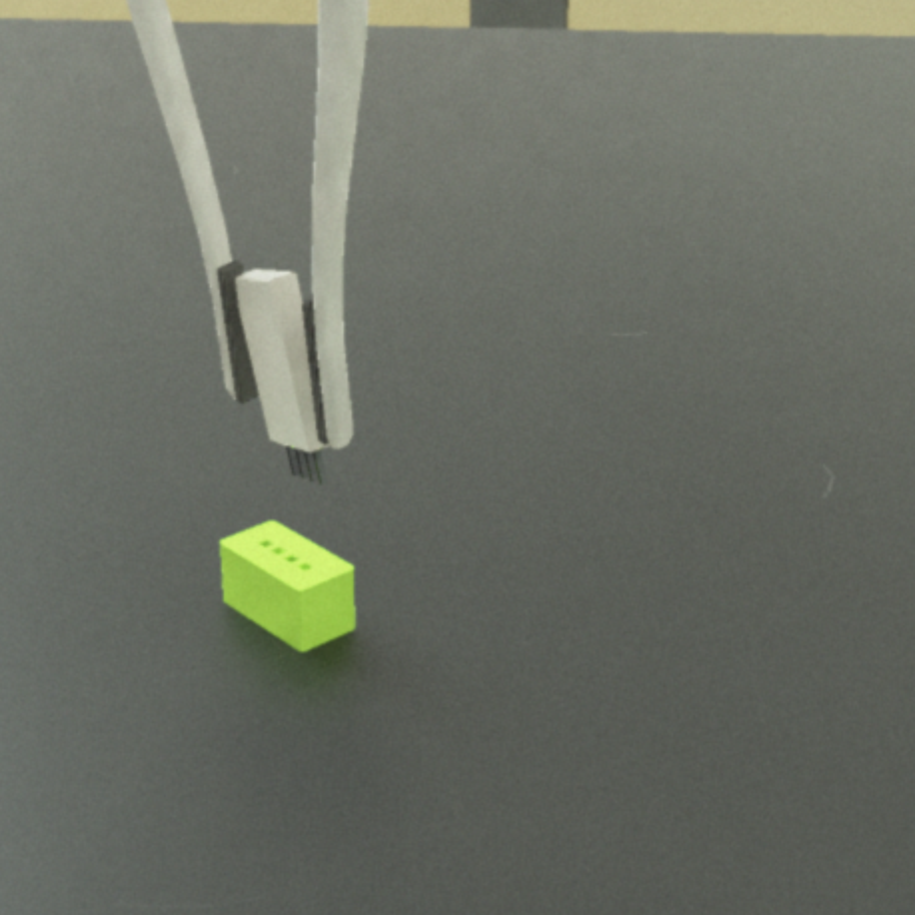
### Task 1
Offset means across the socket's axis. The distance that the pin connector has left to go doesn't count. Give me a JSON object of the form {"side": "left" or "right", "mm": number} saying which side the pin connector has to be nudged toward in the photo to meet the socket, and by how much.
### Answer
{"side": "left", "mm": 4.4}
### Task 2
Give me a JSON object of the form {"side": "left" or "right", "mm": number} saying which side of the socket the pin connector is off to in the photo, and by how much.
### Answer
{"side": "right", "mm": 4.4}
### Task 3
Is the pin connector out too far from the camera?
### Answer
Yes
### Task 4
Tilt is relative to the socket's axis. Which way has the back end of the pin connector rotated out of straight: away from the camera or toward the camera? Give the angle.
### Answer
Away from the camera, 12°
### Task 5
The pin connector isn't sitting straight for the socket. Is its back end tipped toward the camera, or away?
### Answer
Away
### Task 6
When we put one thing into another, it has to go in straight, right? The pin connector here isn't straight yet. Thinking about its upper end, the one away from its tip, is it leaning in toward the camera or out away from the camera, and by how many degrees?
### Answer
Out away from the camera, 12 degrees.
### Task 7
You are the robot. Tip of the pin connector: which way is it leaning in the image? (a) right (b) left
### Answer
a
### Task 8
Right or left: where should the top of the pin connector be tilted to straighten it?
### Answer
right
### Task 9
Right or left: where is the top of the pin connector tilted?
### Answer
left
